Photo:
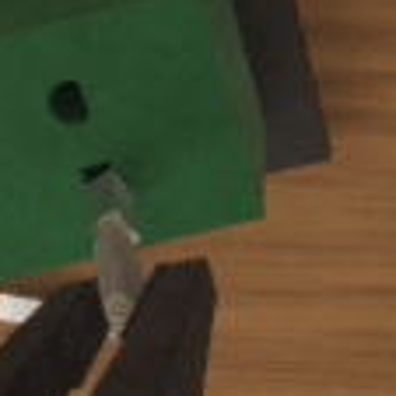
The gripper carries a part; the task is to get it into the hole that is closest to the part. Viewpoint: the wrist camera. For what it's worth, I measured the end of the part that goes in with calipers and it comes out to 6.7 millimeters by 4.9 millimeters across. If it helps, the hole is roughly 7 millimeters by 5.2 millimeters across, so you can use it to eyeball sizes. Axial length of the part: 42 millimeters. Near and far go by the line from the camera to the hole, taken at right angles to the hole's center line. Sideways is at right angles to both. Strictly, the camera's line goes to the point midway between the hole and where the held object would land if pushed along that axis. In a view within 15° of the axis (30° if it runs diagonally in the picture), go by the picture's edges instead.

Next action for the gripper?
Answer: Swing the part's back end 8.6° to the left and 5.0° further from the camera, pivoting on its tip. Roll it 16.2° clockwise, as seen from its back end. Shift the part 1.8 mm to the left and 0.6 mm nearer to the camera. Then slide it straight in.
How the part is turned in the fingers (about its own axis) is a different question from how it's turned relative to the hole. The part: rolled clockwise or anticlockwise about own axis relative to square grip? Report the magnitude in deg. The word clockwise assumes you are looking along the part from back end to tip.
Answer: anticlockwise, 16.2°
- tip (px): [110, 190]
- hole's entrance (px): [101, 183]
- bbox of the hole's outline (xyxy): [79, 161, 122, 204]
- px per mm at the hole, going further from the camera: 5.2
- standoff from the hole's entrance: 0.7 mm
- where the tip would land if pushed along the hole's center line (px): [110, 188]
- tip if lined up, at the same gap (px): [100, 185]
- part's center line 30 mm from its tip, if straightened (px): [90, 301]
